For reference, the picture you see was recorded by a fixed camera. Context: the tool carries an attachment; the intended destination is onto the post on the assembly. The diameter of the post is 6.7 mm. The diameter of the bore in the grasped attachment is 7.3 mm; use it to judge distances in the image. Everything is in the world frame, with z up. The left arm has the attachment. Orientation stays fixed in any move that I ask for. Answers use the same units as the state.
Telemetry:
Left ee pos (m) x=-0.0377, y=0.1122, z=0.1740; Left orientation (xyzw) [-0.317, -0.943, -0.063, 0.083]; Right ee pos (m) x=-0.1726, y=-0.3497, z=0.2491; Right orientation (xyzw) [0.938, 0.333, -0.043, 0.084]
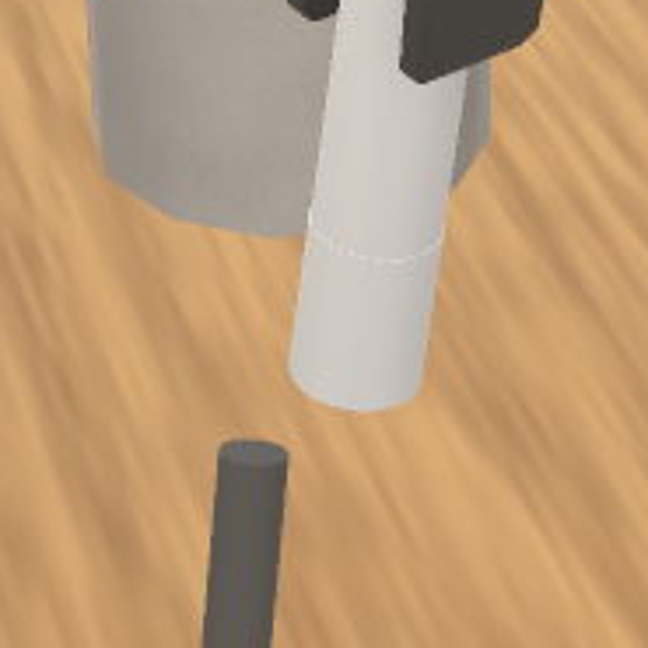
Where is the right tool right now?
x=-0.1726, y=-0.3497, z=0.2491
